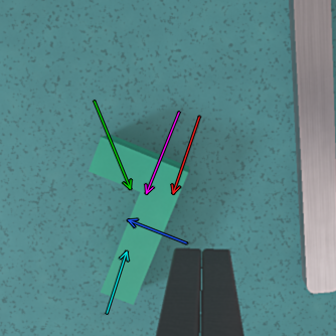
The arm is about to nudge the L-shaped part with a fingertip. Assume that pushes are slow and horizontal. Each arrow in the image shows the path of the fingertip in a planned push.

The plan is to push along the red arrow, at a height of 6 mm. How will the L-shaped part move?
It slides, and turns clockwise by about 10° (seen from above).
